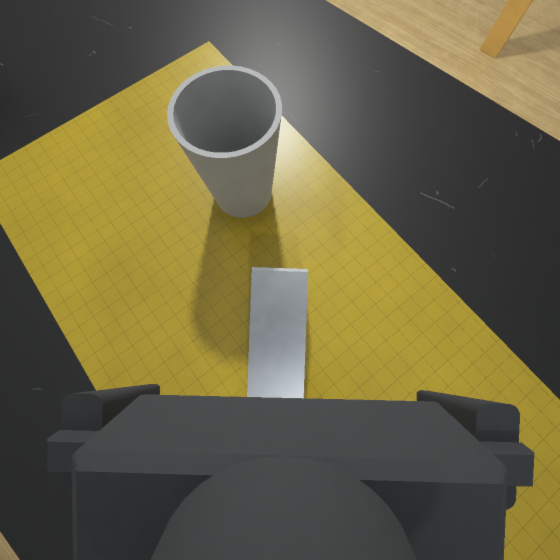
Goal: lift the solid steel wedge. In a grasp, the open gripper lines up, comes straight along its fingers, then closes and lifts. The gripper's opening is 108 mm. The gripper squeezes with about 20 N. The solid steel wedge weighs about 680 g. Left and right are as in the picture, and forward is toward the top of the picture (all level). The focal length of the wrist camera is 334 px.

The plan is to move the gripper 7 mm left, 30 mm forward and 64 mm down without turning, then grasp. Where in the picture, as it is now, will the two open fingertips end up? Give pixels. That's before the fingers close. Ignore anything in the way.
[190, 339] and [361, 342]

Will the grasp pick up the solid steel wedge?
No

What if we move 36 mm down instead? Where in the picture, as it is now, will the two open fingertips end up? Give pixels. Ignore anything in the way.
[184, 388] and [390, 393]

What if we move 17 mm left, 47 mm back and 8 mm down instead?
[114, 510] and [381, 519]

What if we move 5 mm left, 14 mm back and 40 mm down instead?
[175, 417] and [382, 422]

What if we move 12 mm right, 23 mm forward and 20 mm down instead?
[203, 340] and [419, 344]
